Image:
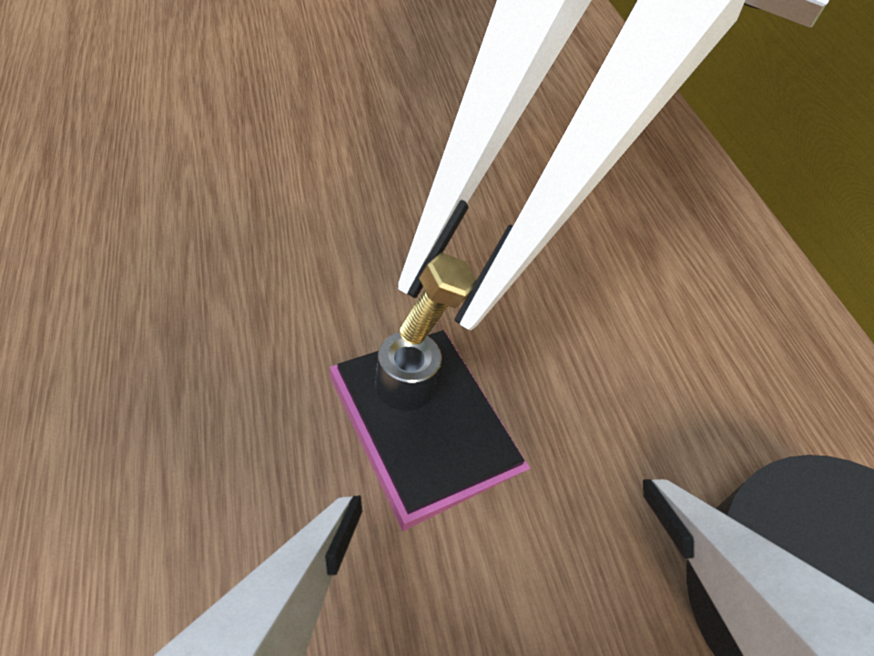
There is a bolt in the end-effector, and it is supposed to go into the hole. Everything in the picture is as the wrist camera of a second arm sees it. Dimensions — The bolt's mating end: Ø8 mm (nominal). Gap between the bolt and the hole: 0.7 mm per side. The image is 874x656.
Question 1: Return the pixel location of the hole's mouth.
(410, 354)
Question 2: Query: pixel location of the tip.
(411, 334)
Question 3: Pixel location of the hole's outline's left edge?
(394, 352)
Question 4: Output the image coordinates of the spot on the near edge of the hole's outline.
(408, 367)
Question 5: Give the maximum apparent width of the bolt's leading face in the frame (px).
27
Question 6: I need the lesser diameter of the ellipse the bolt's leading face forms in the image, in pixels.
19
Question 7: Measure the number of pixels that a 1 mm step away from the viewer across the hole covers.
2.7
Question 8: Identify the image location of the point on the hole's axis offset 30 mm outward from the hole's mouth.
(421, 287)
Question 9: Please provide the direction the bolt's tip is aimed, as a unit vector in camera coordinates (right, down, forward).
[-0.42, 0.57, 0.70]
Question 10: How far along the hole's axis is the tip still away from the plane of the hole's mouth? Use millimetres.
10 mm
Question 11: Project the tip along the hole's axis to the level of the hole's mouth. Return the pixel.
(408, 353)
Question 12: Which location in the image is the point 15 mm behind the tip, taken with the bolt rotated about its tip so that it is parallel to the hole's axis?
(417, 300)
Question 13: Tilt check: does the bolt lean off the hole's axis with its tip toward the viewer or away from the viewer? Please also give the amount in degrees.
2 degrees toward
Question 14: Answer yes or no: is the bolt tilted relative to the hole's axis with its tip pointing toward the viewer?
yes
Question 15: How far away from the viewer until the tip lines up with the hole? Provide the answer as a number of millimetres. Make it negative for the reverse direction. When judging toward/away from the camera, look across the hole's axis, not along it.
0
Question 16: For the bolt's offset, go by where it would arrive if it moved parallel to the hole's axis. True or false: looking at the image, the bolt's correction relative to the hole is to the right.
True
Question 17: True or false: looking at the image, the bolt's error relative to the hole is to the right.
False
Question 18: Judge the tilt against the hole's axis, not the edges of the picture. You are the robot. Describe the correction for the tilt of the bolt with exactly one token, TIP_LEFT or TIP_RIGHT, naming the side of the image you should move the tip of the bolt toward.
TIP_RIGHT
